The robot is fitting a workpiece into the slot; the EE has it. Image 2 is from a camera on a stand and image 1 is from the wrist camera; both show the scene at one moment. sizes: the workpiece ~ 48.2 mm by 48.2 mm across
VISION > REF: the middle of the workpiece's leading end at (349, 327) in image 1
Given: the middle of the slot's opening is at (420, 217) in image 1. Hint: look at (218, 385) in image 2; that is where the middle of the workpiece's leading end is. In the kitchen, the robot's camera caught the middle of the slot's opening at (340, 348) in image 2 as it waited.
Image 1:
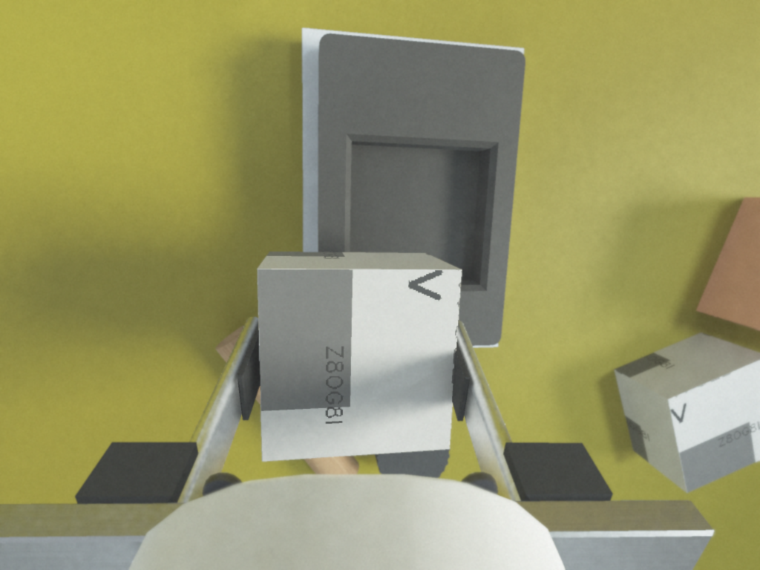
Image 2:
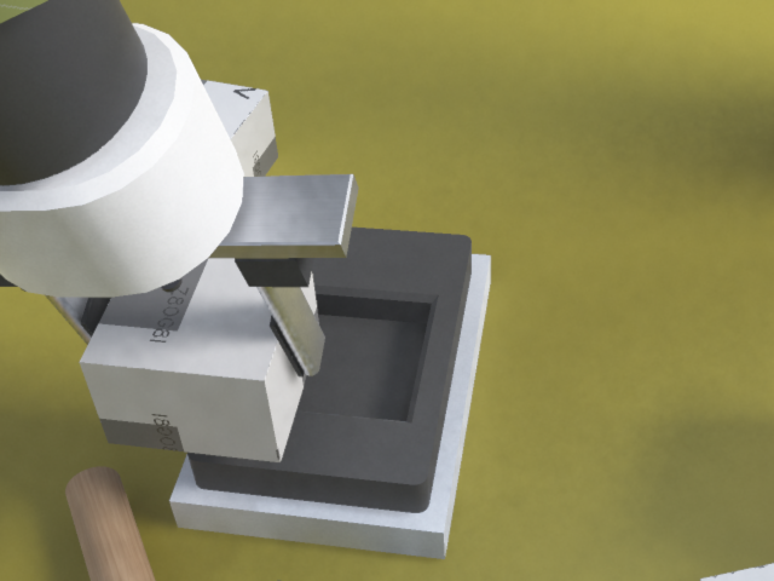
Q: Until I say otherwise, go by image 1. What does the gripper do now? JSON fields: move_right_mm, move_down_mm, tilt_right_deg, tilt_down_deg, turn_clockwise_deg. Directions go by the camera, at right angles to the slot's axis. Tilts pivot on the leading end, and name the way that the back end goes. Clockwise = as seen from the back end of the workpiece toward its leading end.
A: {"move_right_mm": 27.4, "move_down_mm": -33.8, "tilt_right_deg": 0, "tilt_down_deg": 0, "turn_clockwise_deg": 0}
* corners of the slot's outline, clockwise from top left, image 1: (352, 140), (492, 147), (482, 285), (349, 285)
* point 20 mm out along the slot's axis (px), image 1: (436, 220)
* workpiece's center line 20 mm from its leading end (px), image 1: (355, 348)
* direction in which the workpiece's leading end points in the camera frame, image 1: [-0.16, -0.19, 0.97]
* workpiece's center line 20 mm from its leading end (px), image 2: (206, 336)
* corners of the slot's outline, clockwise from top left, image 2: (282, 286), (431, 298), (406, 417), (242, 401)
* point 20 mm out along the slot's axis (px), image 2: (334, 302)
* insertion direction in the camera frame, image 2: [0.06, 0.72, 0.69]
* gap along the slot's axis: 18.0 mm
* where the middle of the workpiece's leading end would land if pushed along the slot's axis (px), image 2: (228, 426)
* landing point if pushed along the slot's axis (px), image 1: (344, 312)
